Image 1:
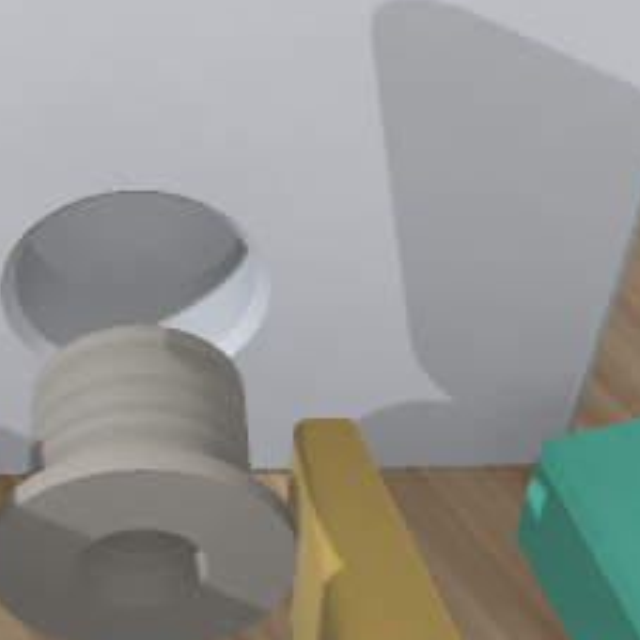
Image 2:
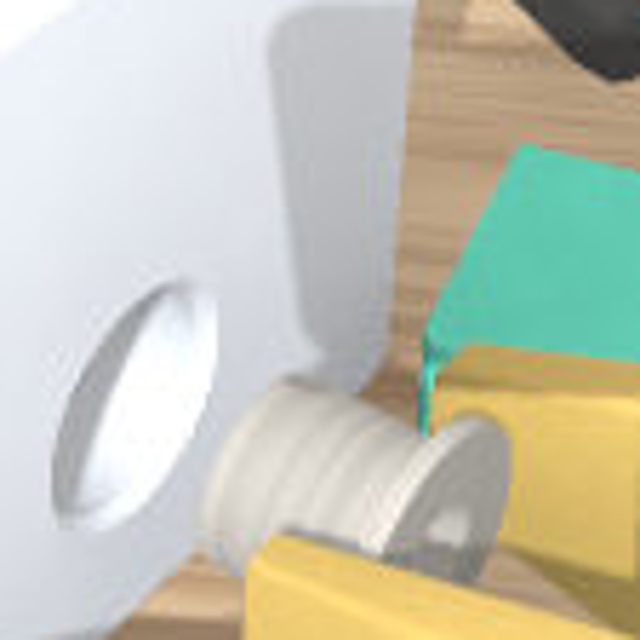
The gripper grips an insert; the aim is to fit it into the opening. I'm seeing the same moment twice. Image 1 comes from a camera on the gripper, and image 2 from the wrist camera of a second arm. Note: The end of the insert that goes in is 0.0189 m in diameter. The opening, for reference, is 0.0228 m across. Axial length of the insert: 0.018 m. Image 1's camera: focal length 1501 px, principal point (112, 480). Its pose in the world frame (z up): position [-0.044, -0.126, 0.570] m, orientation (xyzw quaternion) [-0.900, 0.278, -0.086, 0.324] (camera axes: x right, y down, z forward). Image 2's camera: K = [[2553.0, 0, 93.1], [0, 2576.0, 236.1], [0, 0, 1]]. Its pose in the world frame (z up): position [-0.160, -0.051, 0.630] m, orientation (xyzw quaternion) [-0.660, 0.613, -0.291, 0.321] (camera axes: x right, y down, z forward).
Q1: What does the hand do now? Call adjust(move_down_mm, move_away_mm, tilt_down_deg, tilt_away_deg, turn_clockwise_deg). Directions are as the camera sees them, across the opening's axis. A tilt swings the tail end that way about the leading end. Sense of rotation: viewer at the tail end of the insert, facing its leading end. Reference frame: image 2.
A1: adjust(0.3, 0.2, 0, 0, 0)
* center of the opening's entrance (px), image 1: (135, 295)
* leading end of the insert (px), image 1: (138, 400)
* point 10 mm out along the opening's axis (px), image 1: (136, 372)
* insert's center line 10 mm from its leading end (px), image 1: (139, 487)
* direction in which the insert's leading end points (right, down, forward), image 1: [0.00, -0.78, 0.63]
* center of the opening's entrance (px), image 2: (136, 408)
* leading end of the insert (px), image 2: (259, 469)
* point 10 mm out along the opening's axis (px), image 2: (225, 454)
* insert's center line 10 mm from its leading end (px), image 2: (352, 518)
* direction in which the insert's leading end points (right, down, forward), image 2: [-0.79, -0.38, 0.48]
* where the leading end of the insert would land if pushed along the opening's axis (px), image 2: (137, 405)
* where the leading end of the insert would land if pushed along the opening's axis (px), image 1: (136, 292)
